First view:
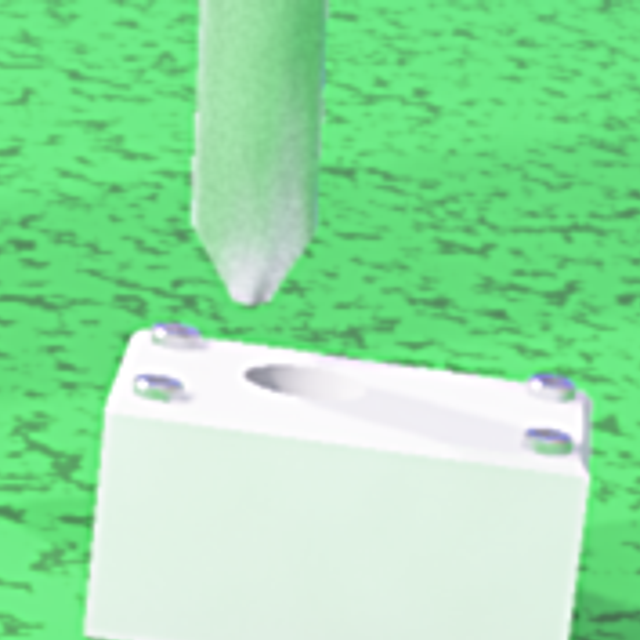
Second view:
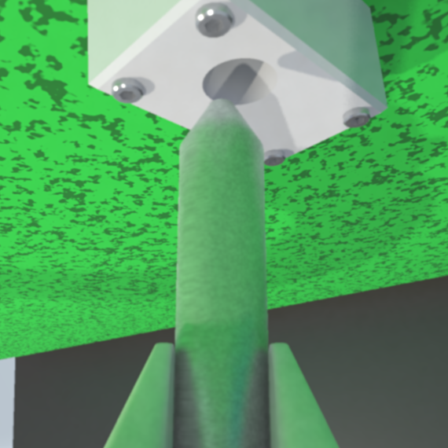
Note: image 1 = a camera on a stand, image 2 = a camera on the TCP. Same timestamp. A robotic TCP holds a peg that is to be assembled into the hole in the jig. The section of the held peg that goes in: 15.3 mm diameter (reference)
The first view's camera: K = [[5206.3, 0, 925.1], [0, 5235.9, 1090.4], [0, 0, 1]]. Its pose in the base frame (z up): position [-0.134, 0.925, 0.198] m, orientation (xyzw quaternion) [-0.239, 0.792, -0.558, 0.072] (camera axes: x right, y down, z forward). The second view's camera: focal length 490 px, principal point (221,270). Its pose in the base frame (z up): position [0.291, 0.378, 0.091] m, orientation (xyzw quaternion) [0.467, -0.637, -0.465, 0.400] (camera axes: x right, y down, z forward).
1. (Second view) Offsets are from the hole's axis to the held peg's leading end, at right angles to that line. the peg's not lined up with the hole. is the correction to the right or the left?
to the right
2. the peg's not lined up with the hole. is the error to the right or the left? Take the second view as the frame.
to the left
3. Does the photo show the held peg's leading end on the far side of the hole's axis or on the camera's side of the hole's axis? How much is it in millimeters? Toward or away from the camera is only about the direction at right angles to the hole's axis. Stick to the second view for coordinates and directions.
Camera's side, 6.8 mm
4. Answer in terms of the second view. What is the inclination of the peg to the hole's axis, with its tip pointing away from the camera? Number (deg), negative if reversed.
0
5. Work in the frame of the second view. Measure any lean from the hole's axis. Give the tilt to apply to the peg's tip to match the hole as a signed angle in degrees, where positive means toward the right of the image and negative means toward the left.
-4°
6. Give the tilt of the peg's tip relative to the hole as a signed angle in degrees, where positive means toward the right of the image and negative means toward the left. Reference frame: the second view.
+4°
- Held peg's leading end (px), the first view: (251,298)
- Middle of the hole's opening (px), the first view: (305,381)
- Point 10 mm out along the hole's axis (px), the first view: (314,302)
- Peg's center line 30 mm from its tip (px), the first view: (262,56)
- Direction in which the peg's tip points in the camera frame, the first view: [-0.10, 0.90, 0.42]
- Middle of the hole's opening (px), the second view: (239,83)
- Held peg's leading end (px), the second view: (221,105)
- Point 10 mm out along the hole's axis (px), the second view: (244,126)
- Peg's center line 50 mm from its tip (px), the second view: (221,378)
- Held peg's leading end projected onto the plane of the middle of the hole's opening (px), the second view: (218,63)
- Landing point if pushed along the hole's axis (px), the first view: (243,370)
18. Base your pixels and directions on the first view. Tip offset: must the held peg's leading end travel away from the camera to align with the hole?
No
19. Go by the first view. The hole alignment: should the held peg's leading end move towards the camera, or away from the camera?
Towards
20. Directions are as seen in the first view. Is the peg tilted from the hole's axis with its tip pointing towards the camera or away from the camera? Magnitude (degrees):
Away, 3 degrees
